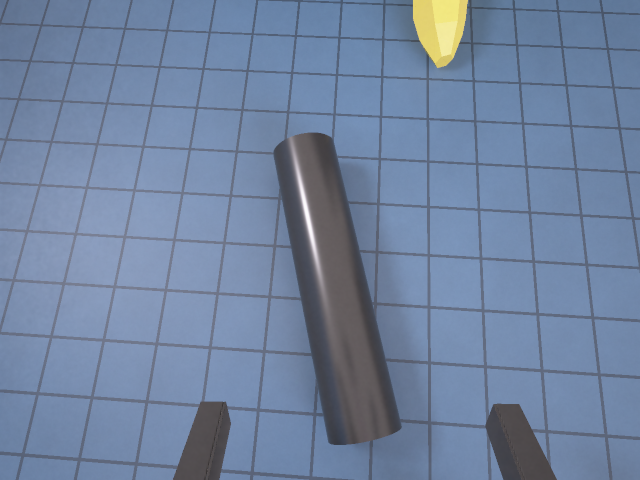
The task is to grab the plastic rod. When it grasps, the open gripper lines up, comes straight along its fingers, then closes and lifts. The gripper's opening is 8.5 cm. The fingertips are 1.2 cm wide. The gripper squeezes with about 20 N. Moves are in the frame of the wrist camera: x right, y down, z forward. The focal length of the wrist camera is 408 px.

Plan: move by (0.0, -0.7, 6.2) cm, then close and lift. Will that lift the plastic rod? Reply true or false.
true

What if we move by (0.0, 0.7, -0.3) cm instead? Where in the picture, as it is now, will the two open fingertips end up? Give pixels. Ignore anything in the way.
(226, 438) and (492, 441)

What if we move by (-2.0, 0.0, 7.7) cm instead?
(224, 350) and (389, 351)
